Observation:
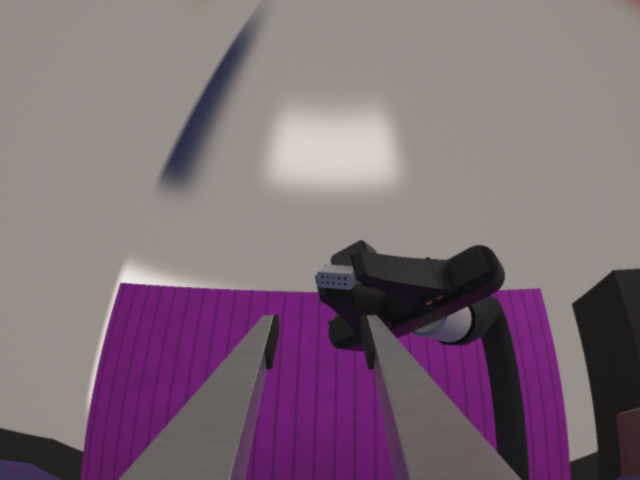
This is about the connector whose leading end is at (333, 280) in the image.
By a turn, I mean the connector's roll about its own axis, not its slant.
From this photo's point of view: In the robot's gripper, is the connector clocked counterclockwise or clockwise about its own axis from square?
clockwise
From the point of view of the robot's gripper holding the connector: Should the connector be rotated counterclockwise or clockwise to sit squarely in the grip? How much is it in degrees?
clockwise, 31.5°
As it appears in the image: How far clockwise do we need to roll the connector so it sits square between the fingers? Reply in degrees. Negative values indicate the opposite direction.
-31.5
